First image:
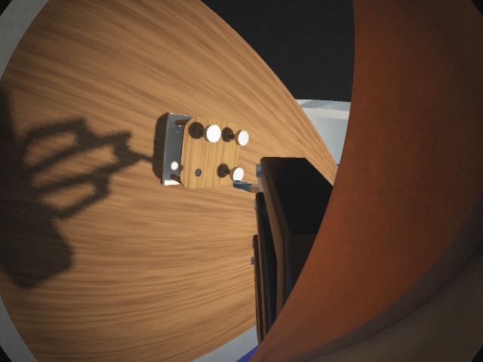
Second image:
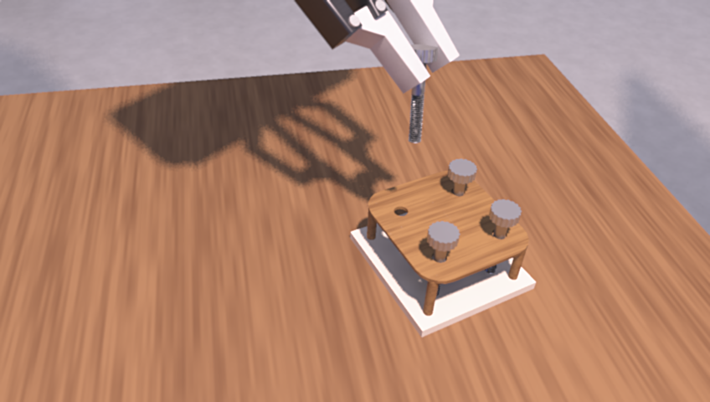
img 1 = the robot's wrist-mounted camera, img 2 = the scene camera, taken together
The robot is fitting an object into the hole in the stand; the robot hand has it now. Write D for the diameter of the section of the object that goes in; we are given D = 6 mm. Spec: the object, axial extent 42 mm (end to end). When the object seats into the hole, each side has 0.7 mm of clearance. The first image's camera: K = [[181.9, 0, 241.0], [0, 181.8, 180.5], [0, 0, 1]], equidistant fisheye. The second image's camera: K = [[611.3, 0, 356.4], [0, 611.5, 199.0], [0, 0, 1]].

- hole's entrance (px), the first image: (198, 172)
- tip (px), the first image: (236, 183)
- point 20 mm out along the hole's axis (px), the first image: (211, 177)
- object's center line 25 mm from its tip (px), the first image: (256, 189)
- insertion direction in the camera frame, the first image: [-0.72, -0.24, 0.65]
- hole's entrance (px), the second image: (400, 211)
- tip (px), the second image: (414, 141)
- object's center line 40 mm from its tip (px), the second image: (420, 52)
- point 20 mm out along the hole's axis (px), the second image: (404, 180)
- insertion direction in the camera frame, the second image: [-0.03, 0.75, 0.66]
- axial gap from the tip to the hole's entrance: 45.0 mm
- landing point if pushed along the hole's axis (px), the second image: (405, 214)
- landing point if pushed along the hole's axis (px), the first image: (200, 171)

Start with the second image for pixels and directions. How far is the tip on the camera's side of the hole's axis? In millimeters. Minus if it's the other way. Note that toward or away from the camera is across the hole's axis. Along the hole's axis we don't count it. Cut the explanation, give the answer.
+1.6

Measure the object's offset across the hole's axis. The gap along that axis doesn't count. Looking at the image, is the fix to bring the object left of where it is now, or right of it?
The fix is to bring it left.

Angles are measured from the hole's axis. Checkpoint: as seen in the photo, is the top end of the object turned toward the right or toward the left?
left

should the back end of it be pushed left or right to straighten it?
right

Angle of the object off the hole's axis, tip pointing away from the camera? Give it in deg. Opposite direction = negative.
-17

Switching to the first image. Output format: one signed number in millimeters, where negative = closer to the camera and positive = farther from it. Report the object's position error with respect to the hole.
2.3

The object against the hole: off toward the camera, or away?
away
